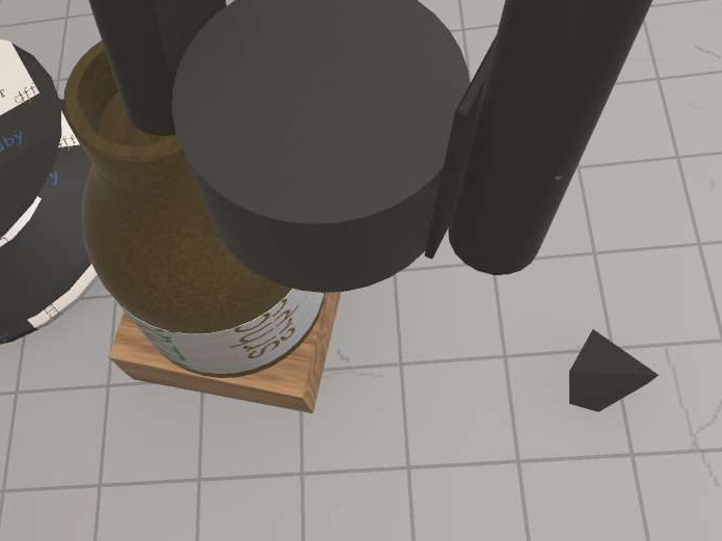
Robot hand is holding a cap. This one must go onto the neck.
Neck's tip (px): (143, 88)
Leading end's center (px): (328, 177)
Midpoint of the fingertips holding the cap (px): (325, 169)
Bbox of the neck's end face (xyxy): [65, 25, 220, 156]
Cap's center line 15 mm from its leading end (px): (321, 108)
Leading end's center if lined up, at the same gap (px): (113, 20)
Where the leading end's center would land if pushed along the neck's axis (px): (334, 232)

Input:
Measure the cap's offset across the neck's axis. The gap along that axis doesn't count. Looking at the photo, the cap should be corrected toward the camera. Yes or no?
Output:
No
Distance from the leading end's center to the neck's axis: 39.5 mm
